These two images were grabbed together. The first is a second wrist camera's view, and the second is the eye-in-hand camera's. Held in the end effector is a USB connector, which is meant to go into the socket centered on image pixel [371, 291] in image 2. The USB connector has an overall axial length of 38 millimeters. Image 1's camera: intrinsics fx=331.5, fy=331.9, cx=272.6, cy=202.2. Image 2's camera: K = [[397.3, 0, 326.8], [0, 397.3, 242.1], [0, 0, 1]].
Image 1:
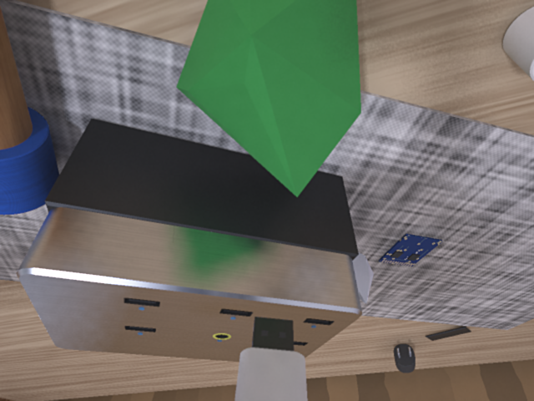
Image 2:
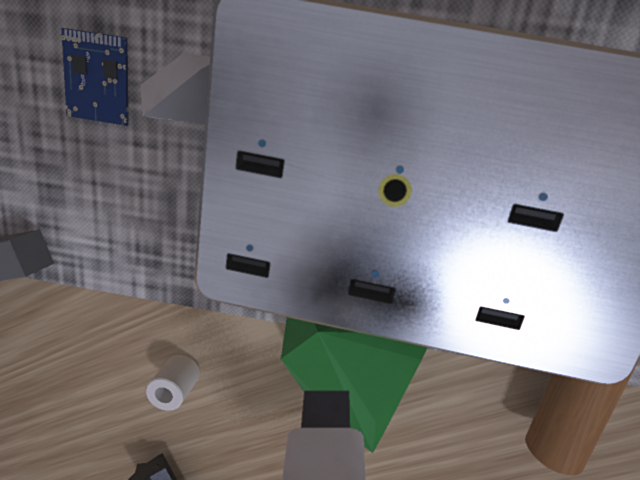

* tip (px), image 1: (273, 322)
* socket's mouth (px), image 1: (236, 312)
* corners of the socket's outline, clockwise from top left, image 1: (221, 308), (253, 312), (250, 316), (219, 313)
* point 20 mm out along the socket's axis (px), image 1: (233, 368)
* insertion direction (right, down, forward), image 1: [-0.01, -0.76, 0.65]
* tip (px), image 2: (327, 395)
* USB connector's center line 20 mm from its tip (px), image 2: (324, 472)
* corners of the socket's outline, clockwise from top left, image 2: (350, 278), (396, 287), (392, 304), (347, 295)
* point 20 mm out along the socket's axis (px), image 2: (370, 328)
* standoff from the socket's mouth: 12.6 mm
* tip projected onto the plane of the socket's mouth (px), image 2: (331, 366)
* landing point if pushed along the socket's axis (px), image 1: (272, 285)
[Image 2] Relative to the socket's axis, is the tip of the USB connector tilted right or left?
left
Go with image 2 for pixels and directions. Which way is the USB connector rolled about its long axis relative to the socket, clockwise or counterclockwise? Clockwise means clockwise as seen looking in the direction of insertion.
counterclockwise
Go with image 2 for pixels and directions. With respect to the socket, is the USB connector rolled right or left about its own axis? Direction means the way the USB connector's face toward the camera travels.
left
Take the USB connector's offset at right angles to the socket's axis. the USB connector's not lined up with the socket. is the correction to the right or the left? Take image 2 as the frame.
to the right
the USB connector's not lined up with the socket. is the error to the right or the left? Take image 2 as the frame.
to the left
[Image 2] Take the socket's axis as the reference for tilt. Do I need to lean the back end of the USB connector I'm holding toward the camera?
Yes.
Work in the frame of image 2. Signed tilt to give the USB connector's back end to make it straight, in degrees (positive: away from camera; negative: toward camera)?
-15°
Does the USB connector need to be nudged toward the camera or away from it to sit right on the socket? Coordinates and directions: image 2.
Toward it
